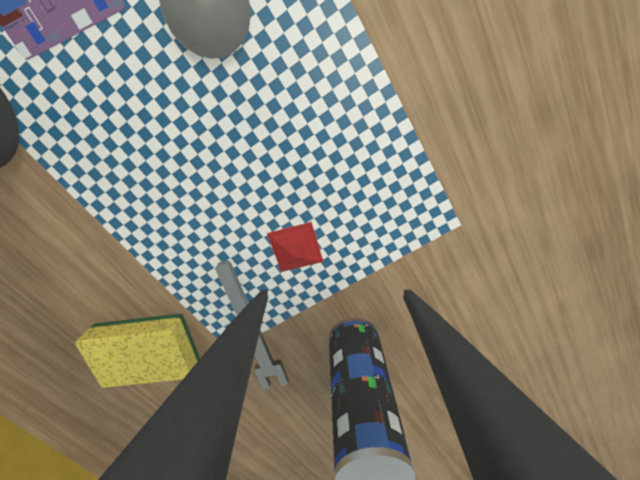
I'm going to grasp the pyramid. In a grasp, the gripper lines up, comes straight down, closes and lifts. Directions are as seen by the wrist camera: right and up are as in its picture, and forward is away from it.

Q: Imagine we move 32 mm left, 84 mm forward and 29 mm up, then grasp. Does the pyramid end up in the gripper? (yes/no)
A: no

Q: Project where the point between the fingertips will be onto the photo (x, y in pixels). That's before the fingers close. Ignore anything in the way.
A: (294, 243)

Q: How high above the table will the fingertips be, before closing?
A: 13 mm

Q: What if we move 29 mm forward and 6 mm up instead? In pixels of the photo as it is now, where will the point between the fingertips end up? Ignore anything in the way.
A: (333, 277)

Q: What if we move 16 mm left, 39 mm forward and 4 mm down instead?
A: (310, 290)
